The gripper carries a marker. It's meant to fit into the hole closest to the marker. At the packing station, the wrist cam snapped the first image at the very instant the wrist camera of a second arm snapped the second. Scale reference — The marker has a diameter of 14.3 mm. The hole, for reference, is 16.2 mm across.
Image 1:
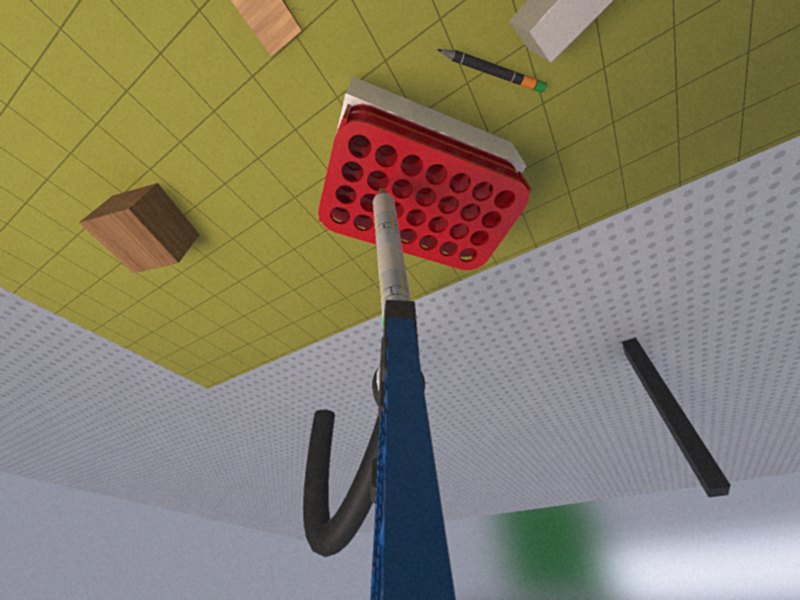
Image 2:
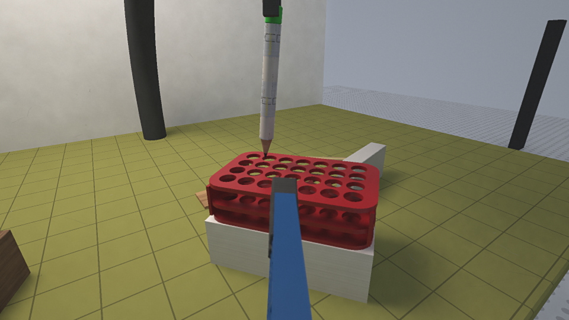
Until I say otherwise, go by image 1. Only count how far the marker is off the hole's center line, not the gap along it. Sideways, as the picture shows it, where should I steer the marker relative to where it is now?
Further left
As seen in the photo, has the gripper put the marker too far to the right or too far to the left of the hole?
It has put it too far to the right.
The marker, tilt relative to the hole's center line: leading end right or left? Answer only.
Left
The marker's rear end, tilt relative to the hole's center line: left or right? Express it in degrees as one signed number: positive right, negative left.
5
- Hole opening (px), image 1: (377,180)
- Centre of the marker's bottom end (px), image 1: (381,187)
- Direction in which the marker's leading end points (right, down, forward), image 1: [-0.10, -0.70, 0.71]
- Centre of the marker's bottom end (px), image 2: (265,157)
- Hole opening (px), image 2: (262,164)
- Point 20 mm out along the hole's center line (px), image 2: (261,146)
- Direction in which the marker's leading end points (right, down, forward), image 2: [-0.08, 0.92, 0.39]
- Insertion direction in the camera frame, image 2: [0.01, 0.92, 0.38]
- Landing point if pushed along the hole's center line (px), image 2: (265,165)
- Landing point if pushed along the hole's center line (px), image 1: (382,181)
